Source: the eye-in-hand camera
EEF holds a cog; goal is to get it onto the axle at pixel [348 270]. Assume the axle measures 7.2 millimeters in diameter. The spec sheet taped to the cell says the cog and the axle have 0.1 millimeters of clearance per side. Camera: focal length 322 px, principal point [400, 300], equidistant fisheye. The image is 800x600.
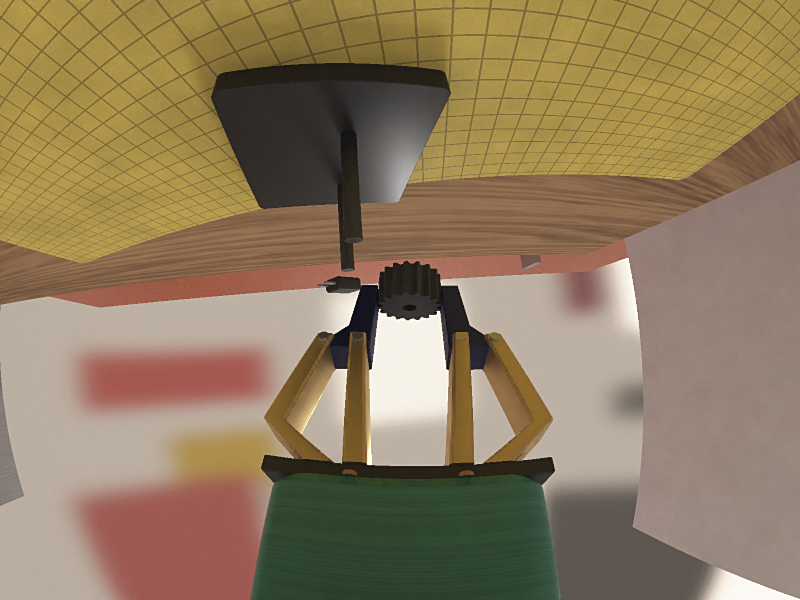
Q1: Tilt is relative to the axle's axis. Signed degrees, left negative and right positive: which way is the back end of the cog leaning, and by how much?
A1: -7°
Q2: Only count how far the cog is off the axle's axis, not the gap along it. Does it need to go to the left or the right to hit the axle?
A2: left
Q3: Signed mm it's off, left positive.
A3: -33 mm
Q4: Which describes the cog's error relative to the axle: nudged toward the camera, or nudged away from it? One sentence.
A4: It's nudged away from the camera.
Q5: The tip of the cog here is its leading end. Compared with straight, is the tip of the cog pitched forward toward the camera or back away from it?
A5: The tip is pitched back away from the camera.
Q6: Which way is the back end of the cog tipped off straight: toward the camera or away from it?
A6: The back end is tipped toward the camera.
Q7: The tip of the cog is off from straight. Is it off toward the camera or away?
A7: away
